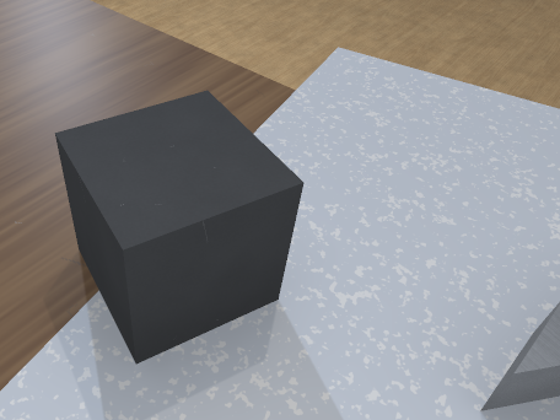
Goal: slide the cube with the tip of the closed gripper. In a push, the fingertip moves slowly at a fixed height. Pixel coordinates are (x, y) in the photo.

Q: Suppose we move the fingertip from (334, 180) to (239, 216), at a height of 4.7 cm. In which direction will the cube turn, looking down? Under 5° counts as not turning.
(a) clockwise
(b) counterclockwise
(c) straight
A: a
